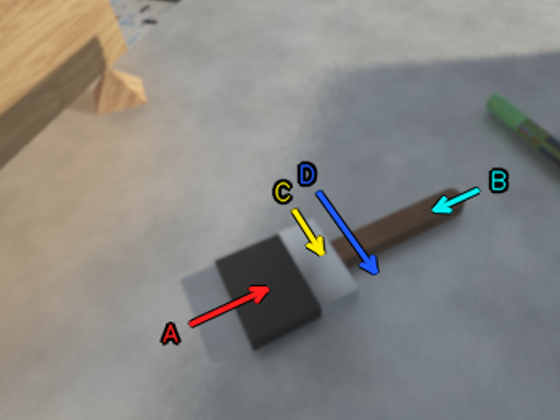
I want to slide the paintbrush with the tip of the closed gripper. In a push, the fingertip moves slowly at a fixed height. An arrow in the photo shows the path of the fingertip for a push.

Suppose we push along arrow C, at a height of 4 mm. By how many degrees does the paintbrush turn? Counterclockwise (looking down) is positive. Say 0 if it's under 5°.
0
